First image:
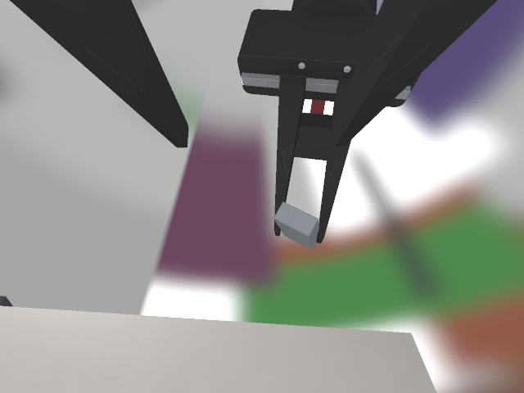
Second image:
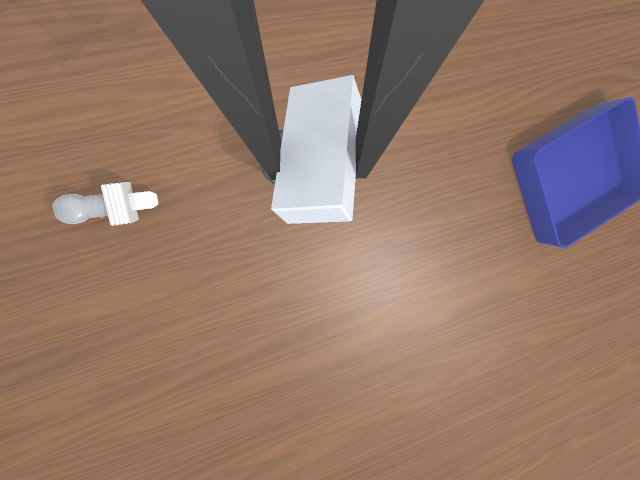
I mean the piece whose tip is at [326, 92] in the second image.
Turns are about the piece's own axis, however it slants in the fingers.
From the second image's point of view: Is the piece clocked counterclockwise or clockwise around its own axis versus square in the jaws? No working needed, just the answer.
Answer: Counterclockwise
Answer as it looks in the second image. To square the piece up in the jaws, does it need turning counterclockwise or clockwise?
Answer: Clockwise
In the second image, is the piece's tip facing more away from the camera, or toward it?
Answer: Away
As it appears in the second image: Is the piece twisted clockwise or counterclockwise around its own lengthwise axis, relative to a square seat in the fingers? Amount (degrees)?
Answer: Counterclockwise, 19°
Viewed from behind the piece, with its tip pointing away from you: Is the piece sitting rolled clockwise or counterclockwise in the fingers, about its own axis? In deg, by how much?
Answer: Counterclockwise, 19°
